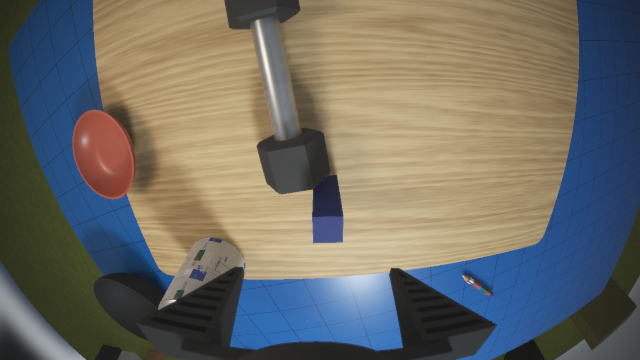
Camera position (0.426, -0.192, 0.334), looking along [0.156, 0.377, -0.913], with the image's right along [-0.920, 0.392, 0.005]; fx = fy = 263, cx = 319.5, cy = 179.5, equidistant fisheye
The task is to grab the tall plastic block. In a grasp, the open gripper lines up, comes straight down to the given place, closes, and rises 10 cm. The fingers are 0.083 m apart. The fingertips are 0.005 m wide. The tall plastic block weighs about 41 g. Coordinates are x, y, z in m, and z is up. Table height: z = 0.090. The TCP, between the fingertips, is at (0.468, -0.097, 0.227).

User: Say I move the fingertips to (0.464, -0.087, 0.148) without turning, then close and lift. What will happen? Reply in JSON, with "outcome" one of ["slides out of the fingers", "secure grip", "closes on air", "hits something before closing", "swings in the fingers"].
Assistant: {"outcome": "secure grip"}
